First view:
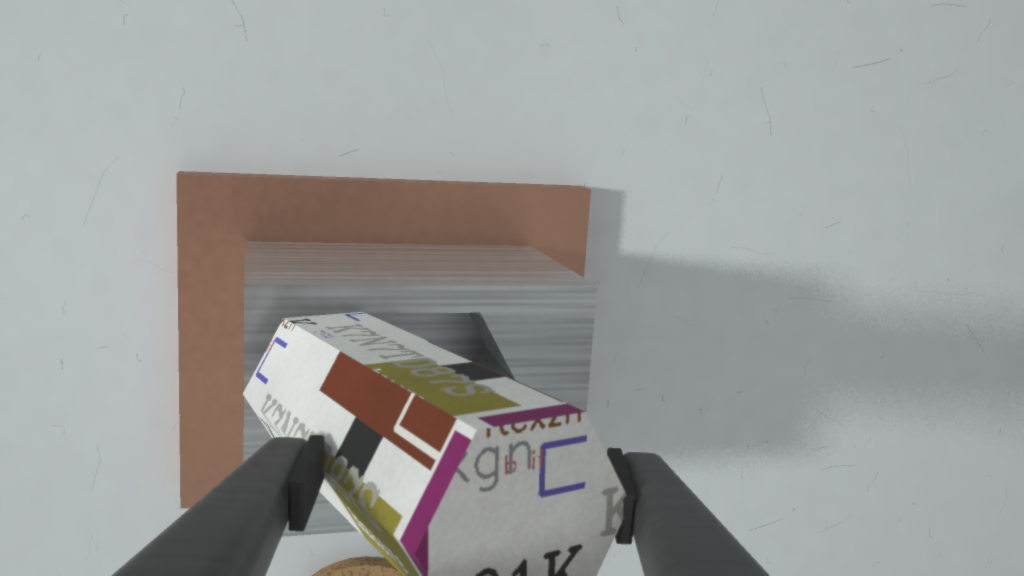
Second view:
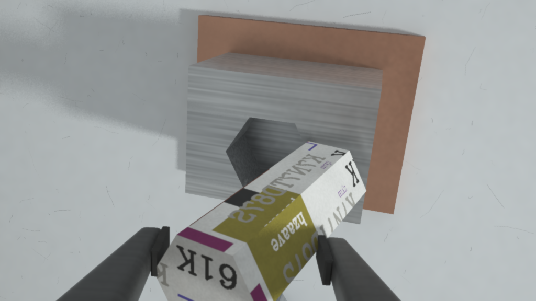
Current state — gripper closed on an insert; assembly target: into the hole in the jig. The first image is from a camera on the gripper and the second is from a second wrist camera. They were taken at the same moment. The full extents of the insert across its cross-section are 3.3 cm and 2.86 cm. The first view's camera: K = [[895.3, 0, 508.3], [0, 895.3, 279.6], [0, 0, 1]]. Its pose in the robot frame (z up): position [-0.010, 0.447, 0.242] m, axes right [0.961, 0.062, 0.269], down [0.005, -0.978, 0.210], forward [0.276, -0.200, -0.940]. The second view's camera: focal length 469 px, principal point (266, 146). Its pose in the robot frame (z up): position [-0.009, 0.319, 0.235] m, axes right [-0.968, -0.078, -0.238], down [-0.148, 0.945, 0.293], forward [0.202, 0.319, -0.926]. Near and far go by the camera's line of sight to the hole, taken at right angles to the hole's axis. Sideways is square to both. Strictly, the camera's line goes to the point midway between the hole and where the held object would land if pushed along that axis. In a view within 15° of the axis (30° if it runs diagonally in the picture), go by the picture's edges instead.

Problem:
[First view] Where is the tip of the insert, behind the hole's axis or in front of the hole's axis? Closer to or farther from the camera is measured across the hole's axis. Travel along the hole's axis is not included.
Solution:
In front
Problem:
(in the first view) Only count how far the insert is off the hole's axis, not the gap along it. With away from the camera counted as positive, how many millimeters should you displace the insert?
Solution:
12.3 mm
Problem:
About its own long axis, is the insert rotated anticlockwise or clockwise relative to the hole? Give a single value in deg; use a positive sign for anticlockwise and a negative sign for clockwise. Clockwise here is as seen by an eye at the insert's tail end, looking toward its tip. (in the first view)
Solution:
1
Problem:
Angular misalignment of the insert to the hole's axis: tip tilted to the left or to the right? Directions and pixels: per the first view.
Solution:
Left
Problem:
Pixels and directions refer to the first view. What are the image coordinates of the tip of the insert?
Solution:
(324, 383)
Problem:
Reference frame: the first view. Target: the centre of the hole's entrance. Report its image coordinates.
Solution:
(435, 384)
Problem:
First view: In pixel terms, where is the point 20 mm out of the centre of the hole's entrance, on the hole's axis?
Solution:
(454, 416)
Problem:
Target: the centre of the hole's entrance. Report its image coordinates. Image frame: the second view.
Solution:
(268, 158)
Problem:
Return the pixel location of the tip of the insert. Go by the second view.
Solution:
(325, 180)
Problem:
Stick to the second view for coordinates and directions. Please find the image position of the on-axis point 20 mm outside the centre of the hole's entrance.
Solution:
(256, 175)
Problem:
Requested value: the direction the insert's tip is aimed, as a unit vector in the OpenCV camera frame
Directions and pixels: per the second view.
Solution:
[0.49, -0.30, 0.82]
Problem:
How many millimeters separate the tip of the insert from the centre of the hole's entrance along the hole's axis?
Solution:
6.4 mm
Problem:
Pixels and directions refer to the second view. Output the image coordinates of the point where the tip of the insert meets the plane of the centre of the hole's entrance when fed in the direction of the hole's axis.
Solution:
(327, 174)
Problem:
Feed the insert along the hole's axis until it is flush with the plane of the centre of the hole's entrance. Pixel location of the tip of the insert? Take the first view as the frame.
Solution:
(322, 374)
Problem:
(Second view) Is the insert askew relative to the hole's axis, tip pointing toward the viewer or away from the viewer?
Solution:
Toward
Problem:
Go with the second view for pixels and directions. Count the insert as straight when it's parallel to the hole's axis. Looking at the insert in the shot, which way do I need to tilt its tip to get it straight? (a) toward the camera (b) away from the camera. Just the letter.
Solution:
b
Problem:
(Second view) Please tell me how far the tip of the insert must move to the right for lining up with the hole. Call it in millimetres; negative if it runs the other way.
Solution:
-23.7
